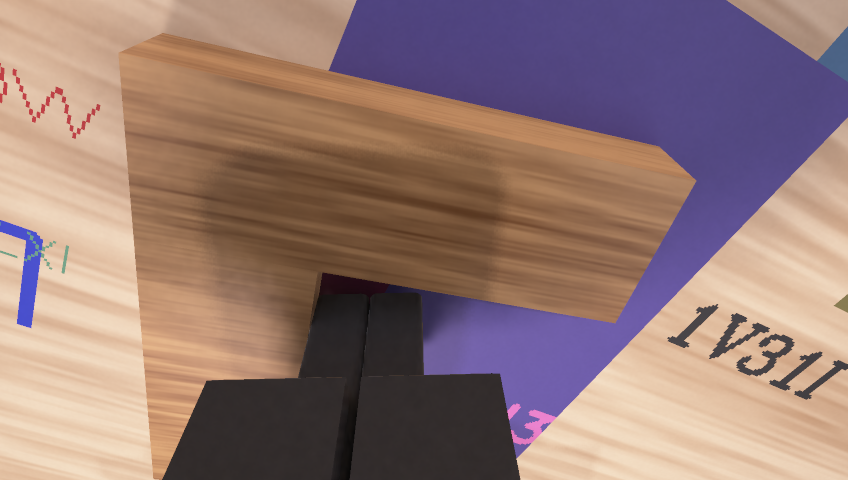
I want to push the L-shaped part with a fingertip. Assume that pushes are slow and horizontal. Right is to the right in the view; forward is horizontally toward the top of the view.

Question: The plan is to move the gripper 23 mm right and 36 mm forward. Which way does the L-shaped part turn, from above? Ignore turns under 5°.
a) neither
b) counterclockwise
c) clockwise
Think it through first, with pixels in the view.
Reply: The push goes from (373, 331) to (496, 170).
In the view, it goes mostly up.
The center of mass is at (322, 276). Projected to the push's height, it's at (324, 268).
The push's line passes right of the center of mass.
Pushing up, right of the center of mass, turns it counterclockwise.
Answer: b
